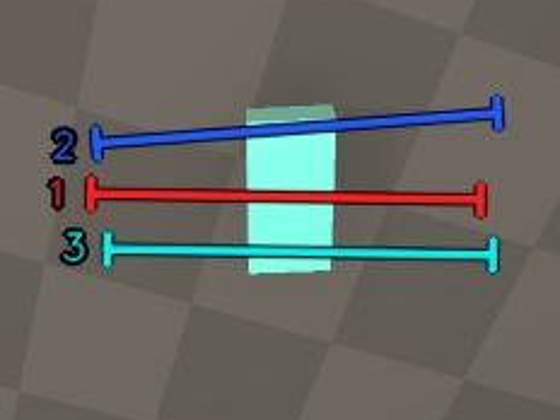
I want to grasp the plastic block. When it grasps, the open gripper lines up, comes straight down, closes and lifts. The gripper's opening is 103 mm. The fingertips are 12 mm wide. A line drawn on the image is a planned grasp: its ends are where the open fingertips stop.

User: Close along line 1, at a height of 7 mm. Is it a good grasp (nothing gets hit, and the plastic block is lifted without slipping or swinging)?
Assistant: Yes
